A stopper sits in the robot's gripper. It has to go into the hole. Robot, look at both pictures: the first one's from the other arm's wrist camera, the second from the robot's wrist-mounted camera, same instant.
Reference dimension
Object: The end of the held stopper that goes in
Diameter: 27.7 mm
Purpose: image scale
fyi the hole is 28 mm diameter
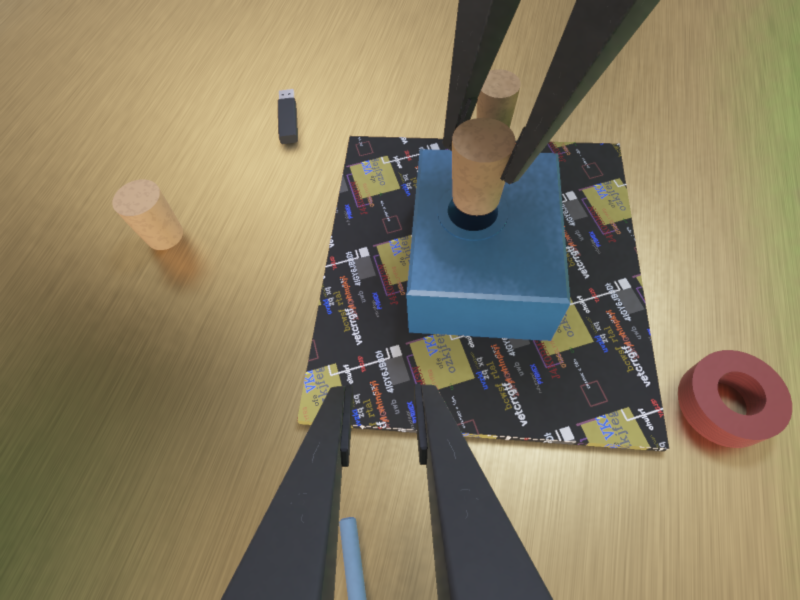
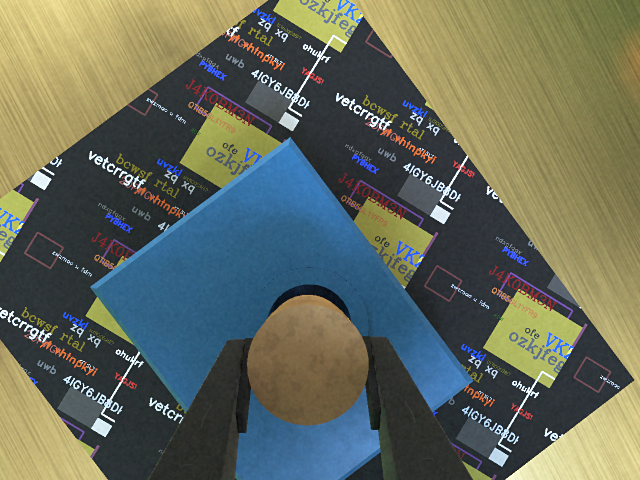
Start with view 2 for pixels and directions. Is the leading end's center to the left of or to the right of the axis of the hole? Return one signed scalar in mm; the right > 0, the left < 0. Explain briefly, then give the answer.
Leading end at [307, 335], hole at [309, 326]
Gap along the axis ≈ 11.2 mm
Pushed straight in, it lands at [307, 329]
Its miss has a component of 1.2 px to the left
Scale that way ≈ 3.05 px/mm
Offset = 1.2 / 3.05 = 0.4 mm
So: -0.4
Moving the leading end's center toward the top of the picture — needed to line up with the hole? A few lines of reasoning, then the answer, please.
Leading end at [307, 335], hole at [309, 326]
Gap along the axis ≈ 11.2 mm
Pushed straight in, it lands at [307, 329]
Its miss has a component of 2.9 px toward the bottom of the picture
Scale that way ≈ 3.05 px/mm
Offset = 2.9 / 3.05 = 1.0 mm
So: yes
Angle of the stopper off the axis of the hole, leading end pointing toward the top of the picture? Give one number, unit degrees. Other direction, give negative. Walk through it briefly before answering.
Leading end at [307, 335]
30 mm back along its center line: [307, 356]
If it were straight, that would be at [306, 354]
The difference has a component of 1.5 px toward the bottom of the picture
At about 3.87 px/mm, that's 1.5 / 3.87 = 0.4 mm
Its rear end leans asin(0.4 / 30) = 1° that way, so its leading end points toward the top of the picture
So: 1
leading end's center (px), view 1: [476, 196]
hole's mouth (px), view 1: [472, 210]
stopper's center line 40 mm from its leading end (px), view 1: [483, 139]
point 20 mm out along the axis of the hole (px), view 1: [475, 186]
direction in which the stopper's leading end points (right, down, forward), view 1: [0.04, 0.49, 0.87]
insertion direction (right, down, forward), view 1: [0.04, 0.48, 0.88]
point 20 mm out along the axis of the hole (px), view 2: [308, 337]
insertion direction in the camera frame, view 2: [-0.03, 0.00, 1.00]
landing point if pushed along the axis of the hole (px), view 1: [474, 210]
